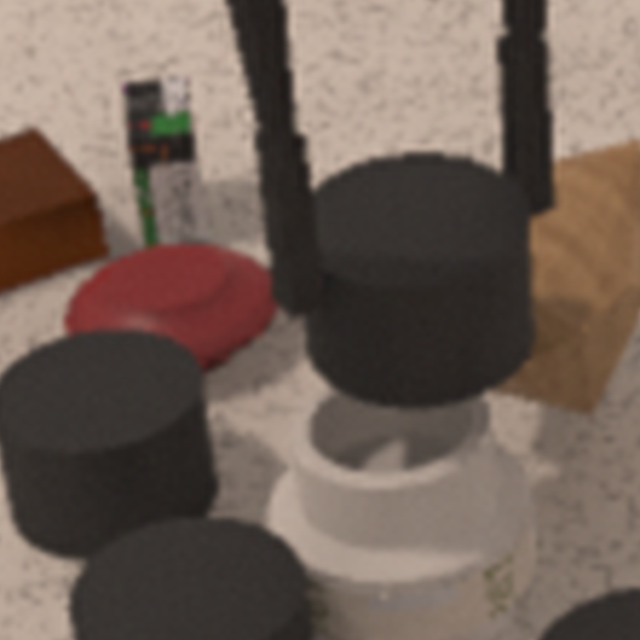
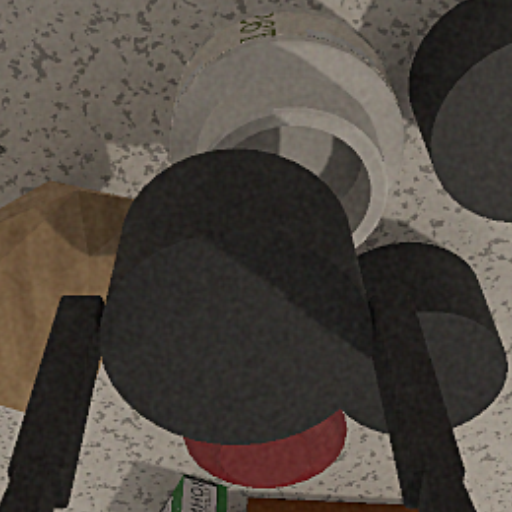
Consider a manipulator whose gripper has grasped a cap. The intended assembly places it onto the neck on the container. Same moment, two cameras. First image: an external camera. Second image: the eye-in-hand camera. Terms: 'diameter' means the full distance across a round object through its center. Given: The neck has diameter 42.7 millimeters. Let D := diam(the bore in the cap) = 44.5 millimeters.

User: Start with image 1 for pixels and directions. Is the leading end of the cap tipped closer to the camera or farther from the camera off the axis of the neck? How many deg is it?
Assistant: farther, 3.4°
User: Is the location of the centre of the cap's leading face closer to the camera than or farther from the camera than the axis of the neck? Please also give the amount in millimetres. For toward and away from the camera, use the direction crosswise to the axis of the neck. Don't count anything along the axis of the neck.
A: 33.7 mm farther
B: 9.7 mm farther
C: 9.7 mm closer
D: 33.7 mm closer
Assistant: B
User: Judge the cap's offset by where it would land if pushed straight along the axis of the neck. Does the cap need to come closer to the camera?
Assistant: Yes.
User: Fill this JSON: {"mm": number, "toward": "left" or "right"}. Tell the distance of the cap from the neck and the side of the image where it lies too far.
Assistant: {"mm": 8.0, "toward": "right"}
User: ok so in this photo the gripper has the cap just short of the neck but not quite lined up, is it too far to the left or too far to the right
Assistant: too far to the right
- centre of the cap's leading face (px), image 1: (420, 338)
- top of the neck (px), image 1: (390, 422)
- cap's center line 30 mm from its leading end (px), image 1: (411, 218)
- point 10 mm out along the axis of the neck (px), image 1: (386, 383)
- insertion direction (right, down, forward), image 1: [0.09, 0.82, 0.56]
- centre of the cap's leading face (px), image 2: (236, 251)
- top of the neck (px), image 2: (290, 196)
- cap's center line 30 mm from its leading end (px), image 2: (236, 347)
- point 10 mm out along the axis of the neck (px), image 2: (292, 222)
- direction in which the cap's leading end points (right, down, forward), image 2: [0.00, -0.50, 0.87]
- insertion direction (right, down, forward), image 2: [0.01, -0.55, 0.83]
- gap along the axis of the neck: 13.6 mm
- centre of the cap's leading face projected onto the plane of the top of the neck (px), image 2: (236, 213)
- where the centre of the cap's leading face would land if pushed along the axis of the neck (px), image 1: (426, 392)
